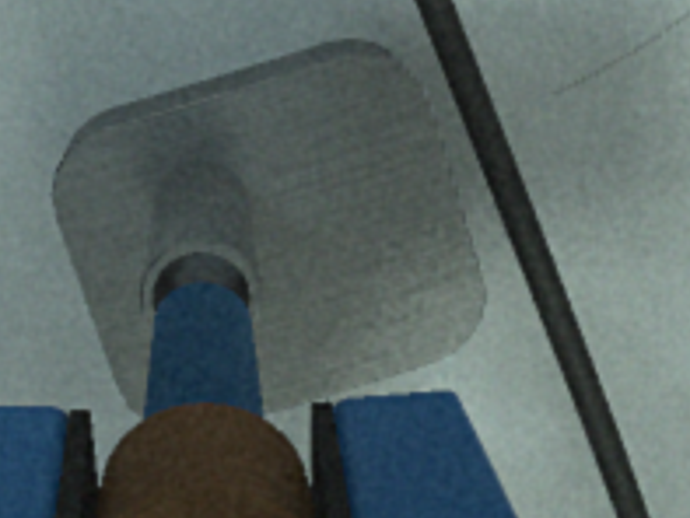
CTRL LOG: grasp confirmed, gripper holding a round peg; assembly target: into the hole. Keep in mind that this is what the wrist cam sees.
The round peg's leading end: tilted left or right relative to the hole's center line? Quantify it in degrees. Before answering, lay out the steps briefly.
Leading end at [202, 323]
30 mm back along its center line: [204, 455]
If it were straight, that would be at [203, 463]
The difference has a component of 0.9 px right
At about 13.61 px/mm, that's 0.9 / 13.61 = 0.1 mm
Its back end leans asin(0.1 / 30) = 0° that way
Answer: 0°

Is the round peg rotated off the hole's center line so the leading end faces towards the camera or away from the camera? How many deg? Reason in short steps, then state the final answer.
If it were straight, the round peg would be seen about 21° from end-on
It's seen about 20° from end-on
Its back end leans 21 - 20 = 1° towards the camera, so its leading end points away from the camera
Answer: Away, 1°

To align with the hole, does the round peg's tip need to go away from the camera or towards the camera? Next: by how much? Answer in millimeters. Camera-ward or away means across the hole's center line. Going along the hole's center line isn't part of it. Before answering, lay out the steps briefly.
Leading end at [202, 323], hole at [200, 297]
Gap along the axis ≈ 21.5 mm
Pushed straight in, it lands at [202, 256]
Its miss has a component of 41.0 px towards the camera
Scale that way ≈ 8.12 px/mm
Offset = 41.0 / 8.12 = 5.0 mm
Answer: Away, 5.0 mm
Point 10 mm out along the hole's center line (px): [200, 328]
